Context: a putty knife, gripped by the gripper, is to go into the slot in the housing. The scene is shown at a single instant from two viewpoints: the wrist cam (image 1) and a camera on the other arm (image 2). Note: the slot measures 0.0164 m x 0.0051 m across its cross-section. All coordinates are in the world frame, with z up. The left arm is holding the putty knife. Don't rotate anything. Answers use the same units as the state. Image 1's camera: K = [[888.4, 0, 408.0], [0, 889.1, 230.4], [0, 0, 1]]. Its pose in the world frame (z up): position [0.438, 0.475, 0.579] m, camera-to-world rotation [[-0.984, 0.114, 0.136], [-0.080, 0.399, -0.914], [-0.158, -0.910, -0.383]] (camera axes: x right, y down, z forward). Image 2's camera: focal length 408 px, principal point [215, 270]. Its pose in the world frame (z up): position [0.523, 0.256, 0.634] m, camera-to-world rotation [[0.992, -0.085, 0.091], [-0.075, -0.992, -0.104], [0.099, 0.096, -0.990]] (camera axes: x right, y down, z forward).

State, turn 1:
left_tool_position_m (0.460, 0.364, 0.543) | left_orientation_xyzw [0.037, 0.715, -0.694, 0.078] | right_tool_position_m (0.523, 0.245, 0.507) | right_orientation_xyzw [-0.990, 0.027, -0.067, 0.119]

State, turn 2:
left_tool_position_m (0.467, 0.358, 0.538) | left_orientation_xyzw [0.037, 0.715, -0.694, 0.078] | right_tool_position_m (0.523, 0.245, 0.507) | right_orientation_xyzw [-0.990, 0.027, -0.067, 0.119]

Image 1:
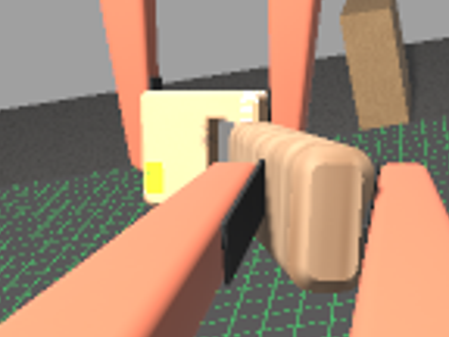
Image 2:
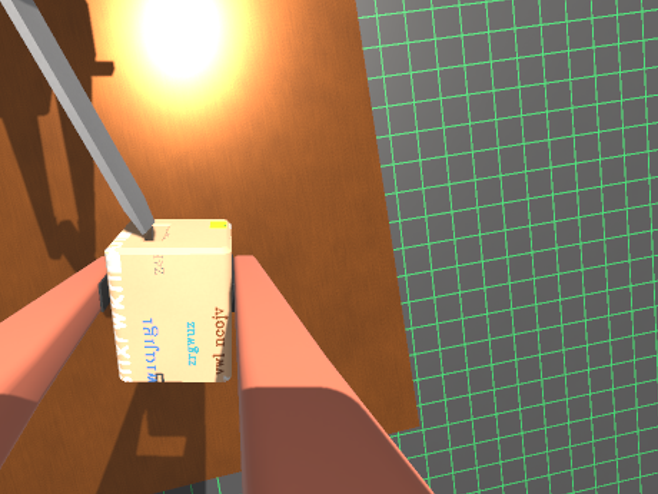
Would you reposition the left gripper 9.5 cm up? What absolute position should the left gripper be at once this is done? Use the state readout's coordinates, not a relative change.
(0.467, 0.358, 0.633)
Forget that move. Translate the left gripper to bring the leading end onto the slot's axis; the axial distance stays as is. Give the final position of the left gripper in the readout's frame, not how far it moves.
(0.469, 0.358, 0.537)
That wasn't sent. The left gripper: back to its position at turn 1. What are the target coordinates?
(0.460, 0.364, 0.543)
